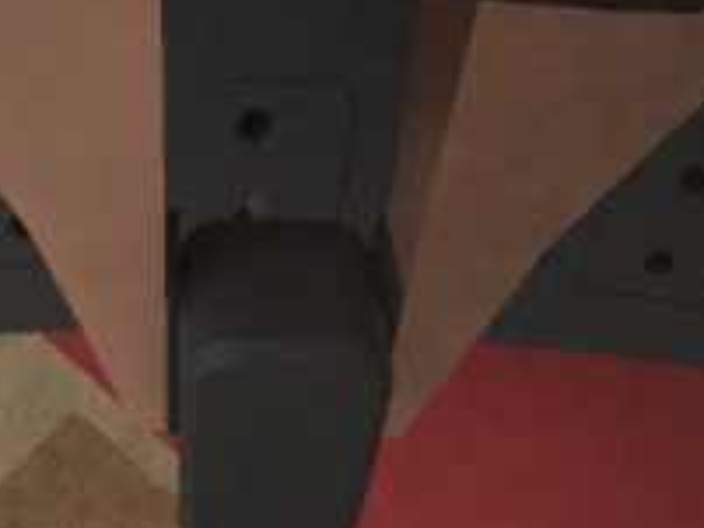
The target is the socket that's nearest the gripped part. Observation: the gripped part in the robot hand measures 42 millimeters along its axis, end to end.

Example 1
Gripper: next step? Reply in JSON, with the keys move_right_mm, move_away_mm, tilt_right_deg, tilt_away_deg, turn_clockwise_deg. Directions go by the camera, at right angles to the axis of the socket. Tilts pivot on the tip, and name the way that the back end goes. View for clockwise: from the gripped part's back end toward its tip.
{"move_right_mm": 0.1, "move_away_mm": 0.2, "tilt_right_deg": 0, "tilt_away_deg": 0, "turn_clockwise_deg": 0}
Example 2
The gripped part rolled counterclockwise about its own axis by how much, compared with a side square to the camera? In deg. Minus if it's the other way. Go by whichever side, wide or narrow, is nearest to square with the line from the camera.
-7
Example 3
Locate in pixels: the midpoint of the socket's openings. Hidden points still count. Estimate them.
(253, 176)
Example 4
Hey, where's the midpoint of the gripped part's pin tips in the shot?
(260, 253)
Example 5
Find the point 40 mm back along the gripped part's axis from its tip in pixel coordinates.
(277, 461)
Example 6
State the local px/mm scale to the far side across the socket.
5.1
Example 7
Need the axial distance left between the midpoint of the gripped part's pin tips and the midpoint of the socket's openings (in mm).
20.7 mm
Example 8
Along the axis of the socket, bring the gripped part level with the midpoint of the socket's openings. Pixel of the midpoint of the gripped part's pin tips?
(252, 175)
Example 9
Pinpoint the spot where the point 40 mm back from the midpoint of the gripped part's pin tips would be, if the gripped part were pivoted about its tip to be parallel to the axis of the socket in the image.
(278, 461)
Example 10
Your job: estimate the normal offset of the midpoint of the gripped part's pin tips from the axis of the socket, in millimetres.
0.2 mm
